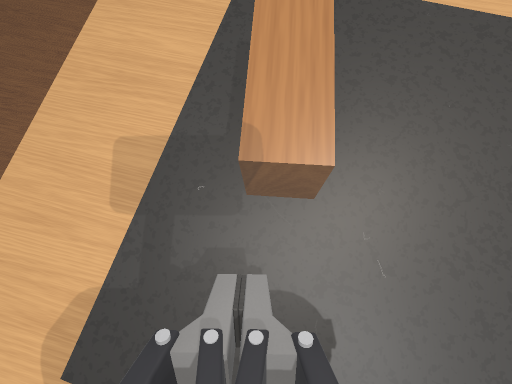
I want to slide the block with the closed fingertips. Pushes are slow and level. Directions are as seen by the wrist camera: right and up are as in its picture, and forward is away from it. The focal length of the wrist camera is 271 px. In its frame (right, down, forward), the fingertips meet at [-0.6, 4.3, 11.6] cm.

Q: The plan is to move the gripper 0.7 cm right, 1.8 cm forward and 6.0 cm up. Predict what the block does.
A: It slides along with almost no turn.

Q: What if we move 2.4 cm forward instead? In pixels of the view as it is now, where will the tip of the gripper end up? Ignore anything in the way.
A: [245, 276]

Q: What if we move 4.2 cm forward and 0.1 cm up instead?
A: [246, 264]

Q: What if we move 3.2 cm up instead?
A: [242, 218]

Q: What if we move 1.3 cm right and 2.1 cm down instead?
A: [273, 341]

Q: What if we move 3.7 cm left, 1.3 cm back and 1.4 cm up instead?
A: [143, 269]

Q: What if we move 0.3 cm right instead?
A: [250, 292]

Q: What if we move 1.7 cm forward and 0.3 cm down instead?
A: [243, 286]
